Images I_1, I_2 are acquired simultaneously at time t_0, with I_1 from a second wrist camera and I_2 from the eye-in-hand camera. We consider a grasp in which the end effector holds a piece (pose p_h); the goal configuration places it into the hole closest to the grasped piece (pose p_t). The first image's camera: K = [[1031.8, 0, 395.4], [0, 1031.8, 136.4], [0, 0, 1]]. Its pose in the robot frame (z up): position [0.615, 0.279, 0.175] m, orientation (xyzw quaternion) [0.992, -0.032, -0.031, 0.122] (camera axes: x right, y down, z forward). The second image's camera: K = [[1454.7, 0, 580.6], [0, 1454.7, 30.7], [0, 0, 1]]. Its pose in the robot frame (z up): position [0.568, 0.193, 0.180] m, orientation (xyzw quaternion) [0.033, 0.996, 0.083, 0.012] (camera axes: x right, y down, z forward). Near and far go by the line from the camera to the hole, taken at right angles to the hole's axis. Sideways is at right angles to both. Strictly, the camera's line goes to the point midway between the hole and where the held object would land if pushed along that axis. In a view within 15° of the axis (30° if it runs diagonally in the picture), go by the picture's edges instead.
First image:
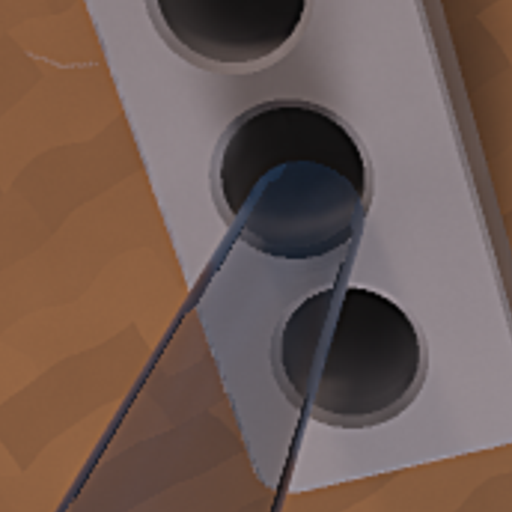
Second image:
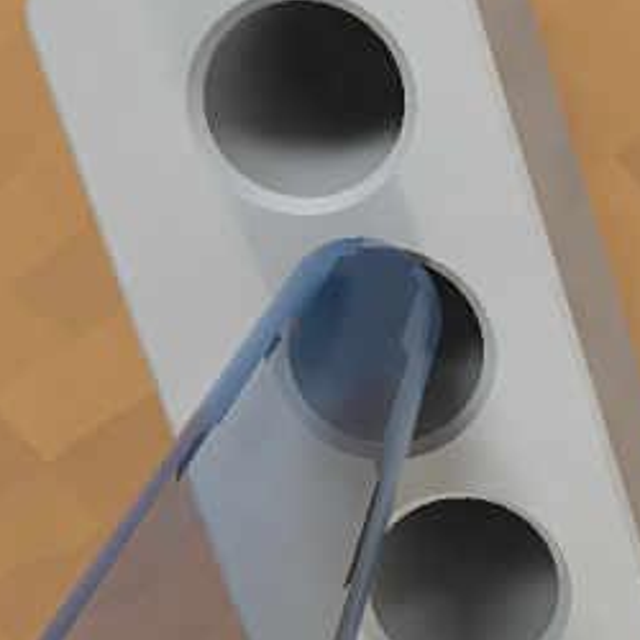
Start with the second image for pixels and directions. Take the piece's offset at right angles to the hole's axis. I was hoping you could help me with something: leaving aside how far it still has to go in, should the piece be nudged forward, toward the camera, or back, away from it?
back

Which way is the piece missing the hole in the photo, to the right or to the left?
It's missing it to the left.

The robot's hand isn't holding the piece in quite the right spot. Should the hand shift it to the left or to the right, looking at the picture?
It should shift it to the right.

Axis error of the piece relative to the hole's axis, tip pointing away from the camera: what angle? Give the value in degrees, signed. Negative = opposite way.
+4

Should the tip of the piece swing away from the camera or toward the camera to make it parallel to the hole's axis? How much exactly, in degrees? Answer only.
Toward, 4°
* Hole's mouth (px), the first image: [291, 180]
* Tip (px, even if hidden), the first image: [306, 214]
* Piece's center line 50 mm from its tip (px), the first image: [203, 447]
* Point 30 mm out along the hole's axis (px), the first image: [244, 267]
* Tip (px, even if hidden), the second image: [361, 313]
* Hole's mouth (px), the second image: [384, 355]
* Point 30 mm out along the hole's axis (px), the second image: [321, 514]
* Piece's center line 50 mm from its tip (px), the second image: [241, 570]
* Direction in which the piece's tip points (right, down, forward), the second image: [-0.01, -0.10, 0.99]
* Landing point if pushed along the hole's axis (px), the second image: [362, 311]
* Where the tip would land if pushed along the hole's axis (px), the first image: [307, 212]

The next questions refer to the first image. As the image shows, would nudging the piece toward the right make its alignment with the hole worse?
Yes
